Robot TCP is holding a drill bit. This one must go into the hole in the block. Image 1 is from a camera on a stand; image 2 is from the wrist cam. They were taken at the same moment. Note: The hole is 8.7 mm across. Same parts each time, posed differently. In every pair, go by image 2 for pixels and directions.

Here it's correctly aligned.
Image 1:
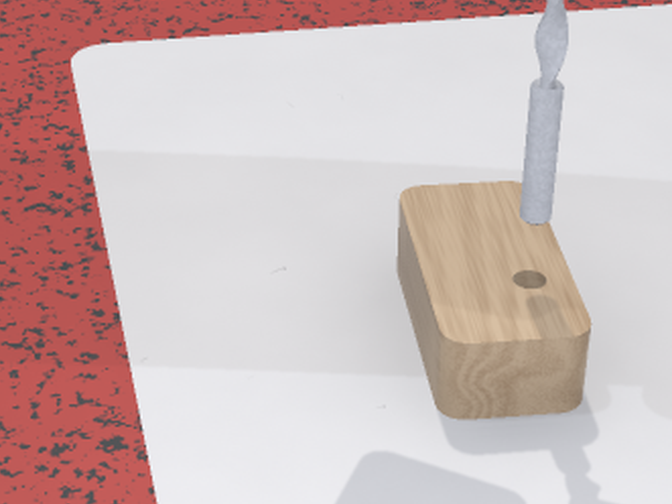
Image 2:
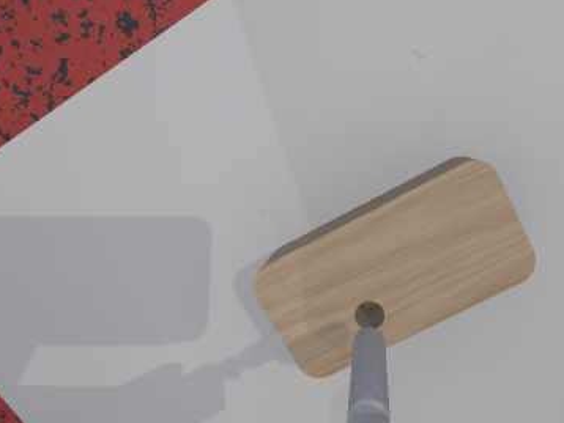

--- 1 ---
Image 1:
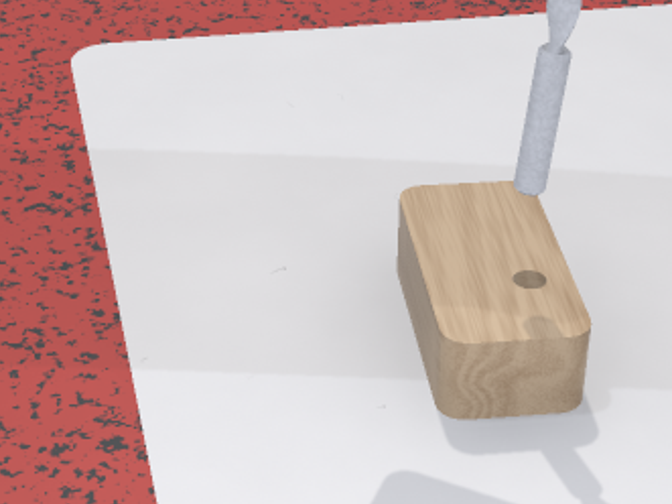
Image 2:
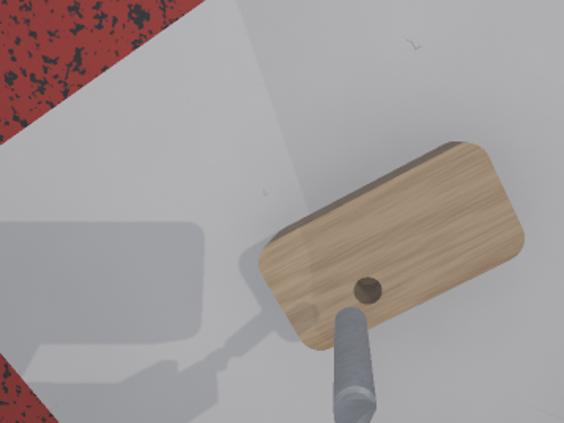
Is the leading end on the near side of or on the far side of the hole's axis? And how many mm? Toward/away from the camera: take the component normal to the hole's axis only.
Near side, 1.0 mm
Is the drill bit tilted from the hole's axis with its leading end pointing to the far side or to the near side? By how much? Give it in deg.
Near side, 4 degrees
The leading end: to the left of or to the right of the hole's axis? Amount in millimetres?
Left, 4.2 mm
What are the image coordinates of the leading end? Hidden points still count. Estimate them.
[350, 320]
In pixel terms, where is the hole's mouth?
[367, 290]
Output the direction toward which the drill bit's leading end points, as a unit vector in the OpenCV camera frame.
[-0.06, -0.30, 0.95]
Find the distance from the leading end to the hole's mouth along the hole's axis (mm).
28.0 mm

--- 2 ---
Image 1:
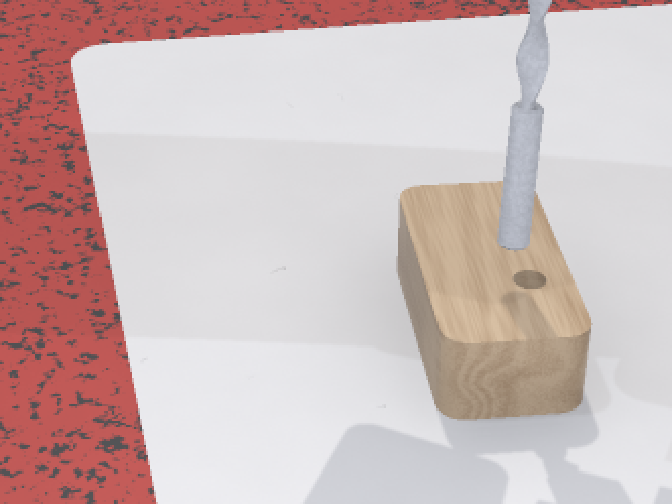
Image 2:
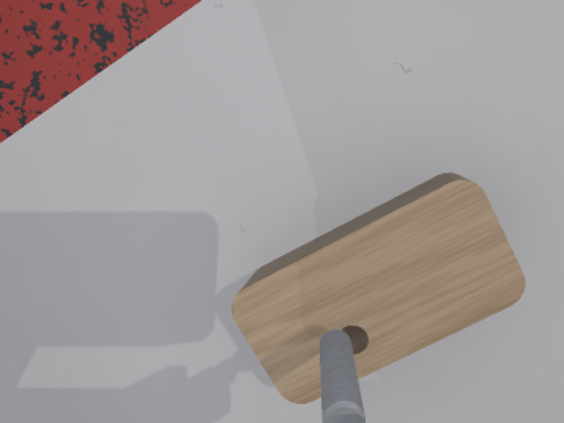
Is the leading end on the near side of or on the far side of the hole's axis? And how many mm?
Near side, 3.5 mm
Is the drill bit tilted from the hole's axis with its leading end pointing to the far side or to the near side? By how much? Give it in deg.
Far side, 1 degree
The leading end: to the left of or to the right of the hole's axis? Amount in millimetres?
Left, 4.4 mm
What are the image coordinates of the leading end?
[335, 343]
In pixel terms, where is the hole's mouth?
[352, 339]
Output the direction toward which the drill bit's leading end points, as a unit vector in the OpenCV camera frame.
[-0.11, -0.21, 0.97]
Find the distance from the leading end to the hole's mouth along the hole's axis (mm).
11.6 mm

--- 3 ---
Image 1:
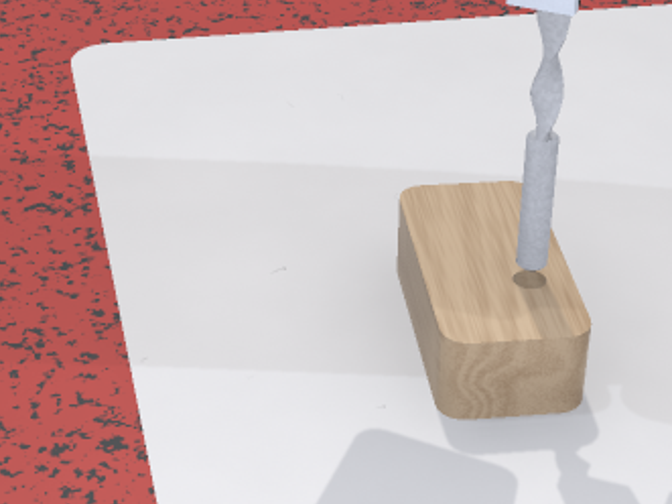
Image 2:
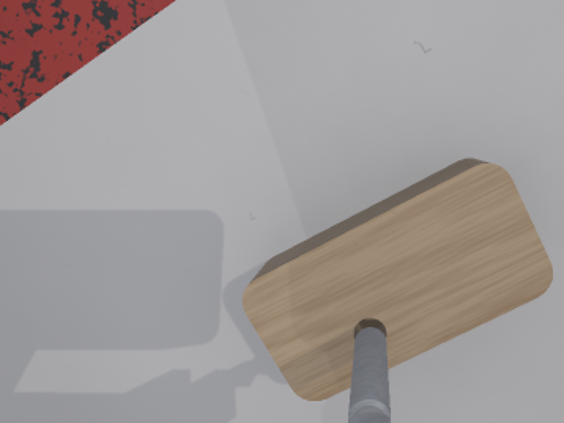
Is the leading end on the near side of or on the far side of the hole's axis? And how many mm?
Far side, 0.1 mm
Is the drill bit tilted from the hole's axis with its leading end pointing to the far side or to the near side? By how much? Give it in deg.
0 degrees
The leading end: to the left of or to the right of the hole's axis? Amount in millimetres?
Right, 0.2 mm
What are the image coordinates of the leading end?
[370, 340]
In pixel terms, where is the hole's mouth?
[369, 333]
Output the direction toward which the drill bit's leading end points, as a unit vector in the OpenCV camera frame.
[0.01, -0.22, 0.98]
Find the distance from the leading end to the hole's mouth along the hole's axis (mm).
4.5 mm
